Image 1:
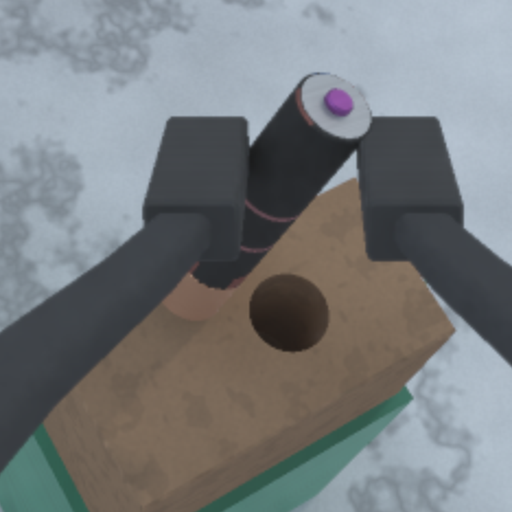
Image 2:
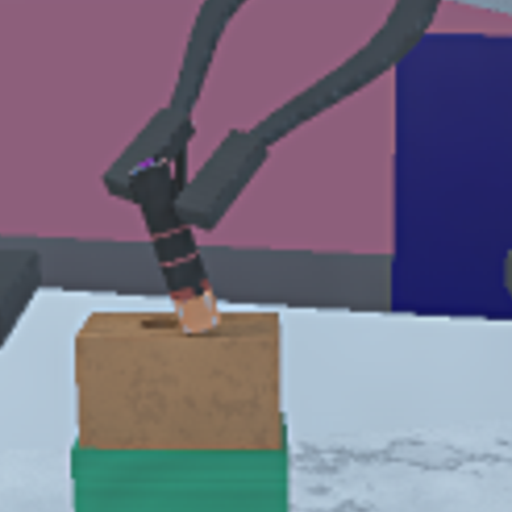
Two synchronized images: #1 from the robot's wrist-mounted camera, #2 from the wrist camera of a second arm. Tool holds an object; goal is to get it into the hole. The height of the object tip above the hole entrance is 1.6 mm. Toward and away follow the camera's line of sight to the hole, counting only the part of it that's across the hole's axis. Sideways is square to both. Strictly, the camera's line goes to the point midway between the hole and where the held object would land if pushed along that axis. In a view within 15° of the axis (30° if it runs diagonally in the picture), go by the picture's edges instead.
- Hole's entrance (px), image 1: (289, 312)
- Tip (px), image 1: (187, 288)
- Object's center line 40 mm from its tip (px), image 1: (320, 125)
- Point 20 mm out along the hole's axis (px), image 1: (323, 258)
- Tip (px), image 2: (202, 326)
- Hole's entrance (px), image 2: (160, 324)
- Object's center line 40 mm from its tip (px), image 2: (152, 180)
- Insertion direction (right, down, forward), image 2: [0.00, 0.99, 0.14]
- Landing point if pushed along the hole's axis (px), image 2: (202, 332)
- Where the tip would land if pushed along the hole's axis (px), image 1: (185, 293)
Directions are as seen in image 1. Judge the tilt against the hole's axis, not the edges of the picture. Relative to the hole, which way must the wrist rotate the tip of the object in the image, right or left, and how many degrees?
Right, 9 degrees
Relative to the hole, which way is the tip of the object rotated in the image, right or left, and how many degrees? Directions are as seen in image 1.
Left, 9 degrees
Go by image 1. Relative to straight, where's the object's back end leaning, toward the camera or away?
It's leaning away from the camera.
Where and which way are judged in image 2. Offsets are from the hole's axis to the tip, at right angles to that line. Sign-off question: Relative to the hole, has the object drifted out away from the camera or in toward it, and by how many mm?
In toward the camera, 10.3 mm
